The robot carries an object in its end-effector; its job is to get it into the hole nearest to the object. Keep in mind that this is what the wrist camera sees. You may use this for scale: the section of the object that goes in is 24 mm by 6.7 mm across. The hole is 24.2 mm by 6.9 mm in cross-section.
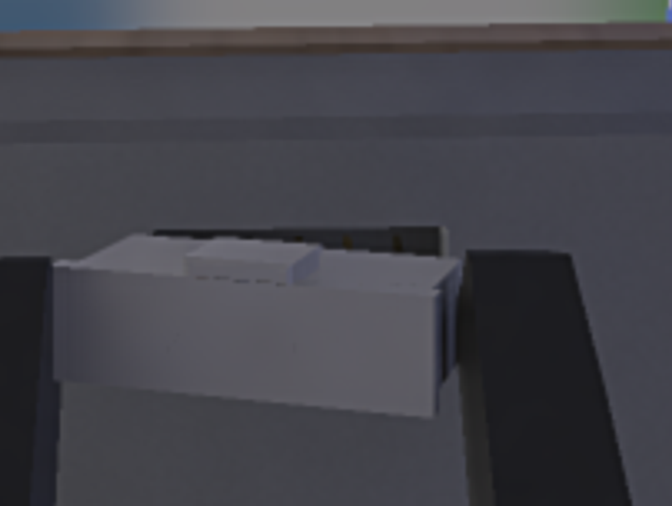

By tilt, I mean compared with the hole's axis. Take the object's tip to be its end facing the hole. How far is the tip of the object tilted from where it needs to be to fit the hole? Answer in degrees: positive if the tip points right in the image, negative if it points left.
+16°
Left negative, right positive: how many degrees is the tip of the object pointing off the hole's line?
16°
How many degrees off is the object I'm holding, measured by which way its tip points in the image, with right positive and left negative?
16°
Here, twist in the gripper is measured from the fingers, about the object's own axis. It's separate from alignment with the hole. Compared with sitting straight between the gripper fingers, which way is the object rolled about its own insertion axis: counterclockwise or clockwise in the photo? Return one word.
clockwise
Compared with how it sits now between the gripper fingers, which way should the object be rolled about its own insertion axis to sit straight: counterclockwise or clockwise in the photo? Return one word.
counterclockwise
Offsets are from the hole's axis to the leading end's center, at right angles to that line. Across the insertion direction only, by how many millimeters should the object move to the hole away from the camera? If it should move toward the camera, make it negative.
+7.4 mm
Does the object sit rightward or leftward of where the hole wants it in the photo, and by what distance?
Leftward, 0.6 mm
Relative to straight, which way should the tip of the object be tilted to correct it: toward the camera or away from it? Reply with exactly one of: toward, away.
toward
